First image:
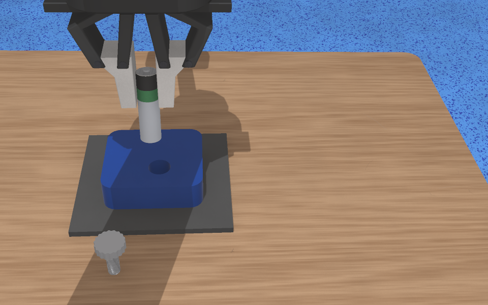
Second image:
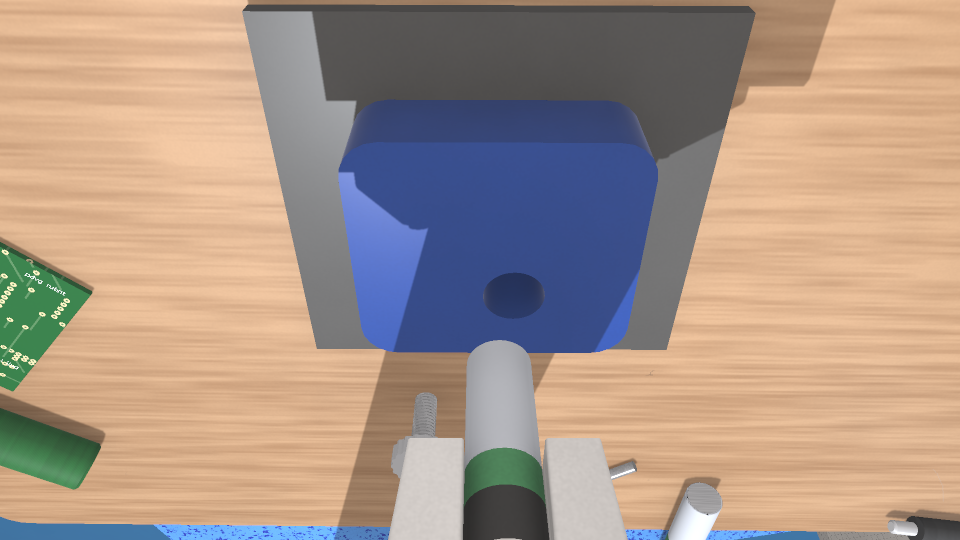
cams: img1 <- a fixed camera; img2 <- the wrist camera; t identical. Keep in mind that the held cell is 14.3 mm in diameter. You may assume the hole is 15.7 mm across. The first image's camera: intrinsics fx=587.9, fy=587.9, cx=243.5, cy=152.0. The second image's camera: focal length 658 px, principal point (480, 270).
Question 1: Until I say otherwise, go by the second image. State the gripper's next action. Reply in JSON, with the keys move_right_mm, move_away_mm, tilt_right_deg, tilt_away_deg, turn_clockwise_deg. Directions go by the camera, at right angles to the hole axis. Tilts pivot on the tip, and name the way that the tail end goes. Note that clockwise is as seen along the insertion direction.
{"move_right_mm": 4.3, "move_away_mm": 2.1, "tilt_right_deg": -1, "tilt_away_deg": 8, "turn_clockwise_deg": 0}
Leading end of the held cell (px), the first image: (151, 138)
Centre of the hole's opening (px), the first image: (159, 167)
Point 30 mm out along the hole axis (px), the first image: (156, 133)
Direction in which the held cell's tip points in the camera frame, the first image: [-0.03, 0.84, 0.53]
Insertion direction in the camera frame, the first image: [-0.04, 0.77, 0.64]
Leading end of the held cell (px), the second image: (498, 364)
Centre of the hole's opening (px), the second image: (513, 296)
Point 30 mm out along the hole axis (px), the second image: (519, 387)
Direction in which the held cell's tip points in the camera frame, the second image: [0.00, -0.53, 0.85]
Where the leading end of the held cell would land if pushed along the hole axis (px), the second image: (496, 290)
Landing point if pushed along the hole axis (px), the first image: (153, 165)

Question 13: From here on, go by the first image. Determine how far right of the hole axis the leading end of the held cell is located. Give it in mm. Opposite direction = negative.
-4.2

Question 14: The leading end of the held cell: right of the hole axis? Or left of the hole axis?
Left
